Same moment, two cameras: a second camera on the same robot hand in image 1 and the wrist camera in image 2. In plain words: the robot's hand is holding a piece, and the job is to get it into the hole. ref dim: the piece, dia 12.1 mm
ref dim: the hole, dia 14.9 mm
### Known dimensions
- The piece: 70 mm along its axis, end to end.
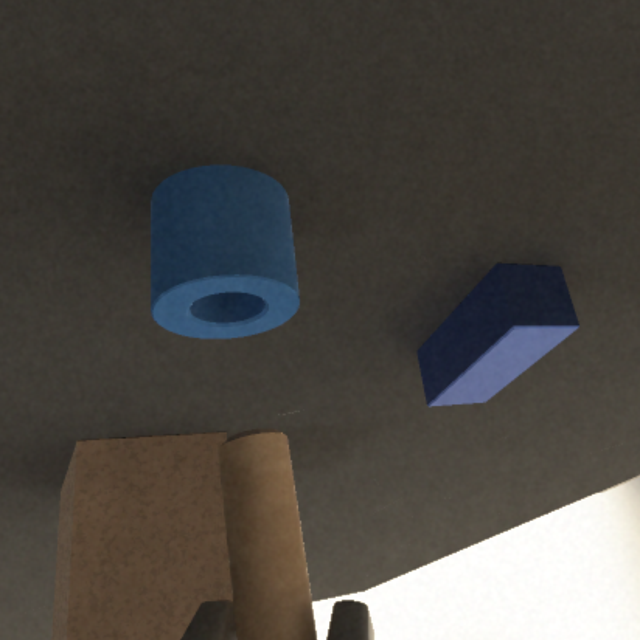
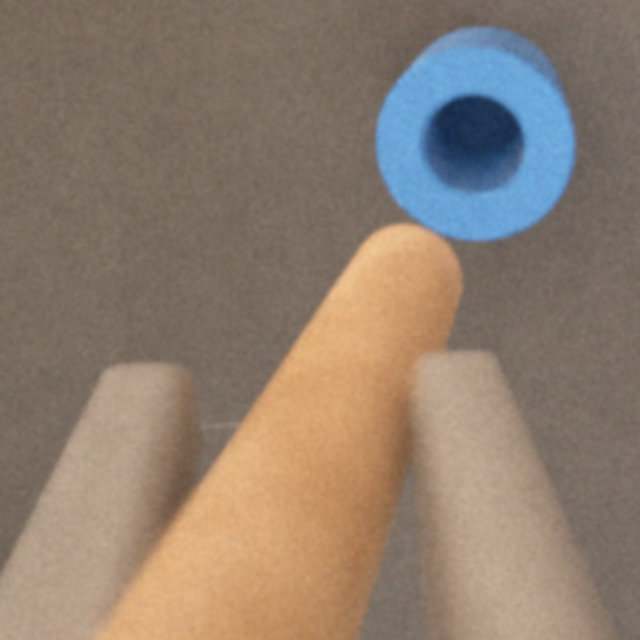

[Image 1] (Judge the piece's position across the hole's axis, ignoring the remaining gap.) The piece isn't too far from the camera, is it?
No, it isn't.
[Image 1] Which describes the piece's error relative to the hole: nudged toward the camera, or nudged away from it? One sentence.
It's nudged toward the camera.
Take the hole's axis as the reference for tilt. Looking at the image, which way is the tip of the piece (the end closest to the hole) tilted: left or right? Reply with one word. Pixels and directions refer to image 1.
left
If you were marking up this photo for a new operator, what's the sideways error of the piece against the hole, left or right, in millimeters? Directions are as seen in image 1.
Right, 2.9 mm
